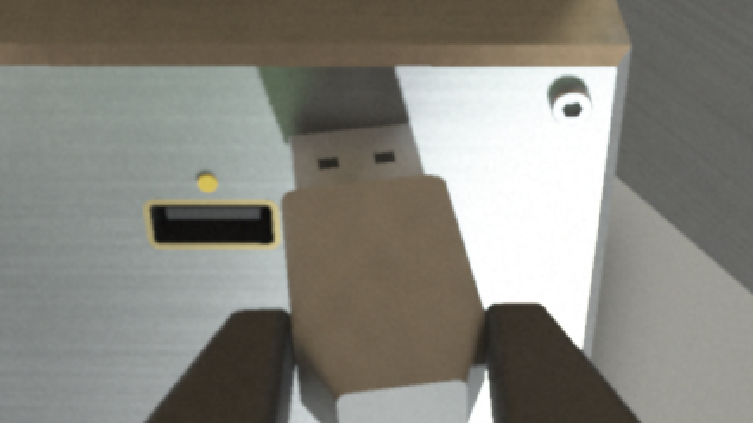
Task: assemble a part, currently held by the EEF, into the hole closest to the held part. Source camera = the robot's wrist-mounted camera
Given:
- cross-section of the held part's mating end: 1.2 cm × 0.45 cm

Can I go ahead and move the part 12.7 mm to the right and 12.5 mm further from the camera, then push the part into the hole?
Not yet. That move goes the wrong way. Tilt the part's back end 8° to the left, pivoting on its tip. Turn it 2° clockwise, as seen from its back end. Move the part 12.7 mm to the left and 12.5 mm further from the camera. Then push it straight in.
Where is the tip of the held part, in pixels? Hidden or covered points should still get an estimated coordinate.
[351, 147]
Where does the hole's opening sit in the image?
[212, 224]
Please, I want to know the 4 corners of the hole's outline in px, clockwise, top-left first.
[148, 204], [272, 204], [275, 244], [154, 244]
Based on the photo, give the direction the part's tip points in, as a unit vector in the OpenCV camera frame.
[-0.13, -0.55, 0.82]
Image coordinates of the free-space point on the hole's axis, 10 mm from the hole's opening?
[198, 286]
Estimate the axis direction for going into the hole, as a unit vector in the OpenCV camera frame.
[0.00, -0.56, 0.83]
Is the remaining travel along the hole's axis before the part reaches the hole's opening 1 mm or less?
Yes
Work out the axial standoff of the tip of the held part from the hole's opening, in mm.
0.9
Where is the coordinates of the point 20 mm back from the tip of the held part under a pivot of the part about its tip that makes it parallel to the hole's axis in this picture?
[343, 278]
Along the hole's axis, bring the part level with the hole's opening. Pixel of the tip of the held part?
[352, 142]
